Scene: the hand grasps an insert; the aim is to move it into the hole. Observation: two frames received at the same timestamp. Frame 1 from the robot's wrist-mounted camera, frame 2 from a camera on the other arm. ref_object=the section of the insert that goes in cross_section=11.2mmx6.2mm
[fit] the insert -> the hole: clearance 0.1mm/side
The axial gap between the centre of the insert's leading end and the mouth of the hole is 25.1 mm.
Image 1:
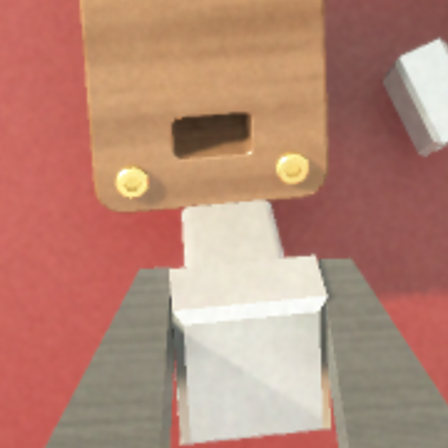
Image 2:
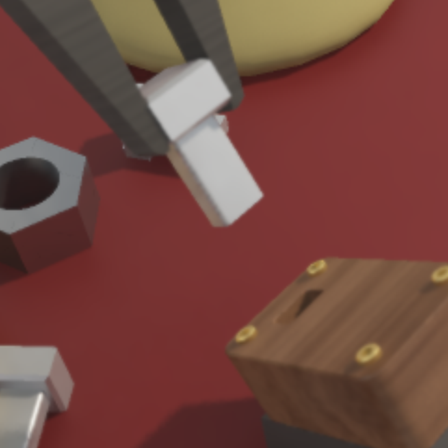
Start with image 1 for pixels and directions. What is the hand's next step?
It's lined up and straight, so slide it straight in.
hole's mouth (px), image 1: x=212, y=136
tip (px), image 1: x=227, y=225
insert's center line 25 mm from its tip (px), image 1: x=249, y=348
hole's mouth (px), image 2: x=298, y=305
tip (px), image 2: x=238, y=210
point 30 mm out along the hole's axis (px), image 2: x=225, y=190
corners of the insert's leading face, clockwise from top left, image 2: x=211, y=227, x=248, y=195, x=265, y=194, x=227, y=226
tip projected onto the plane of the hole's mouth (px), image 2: x=297, y=306
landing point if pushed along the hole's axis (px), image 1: x=212, y=137

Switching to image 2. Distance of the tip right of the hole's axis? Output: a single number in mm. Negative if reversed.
0

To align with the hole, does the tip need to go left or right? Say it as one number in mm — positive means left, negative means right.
0
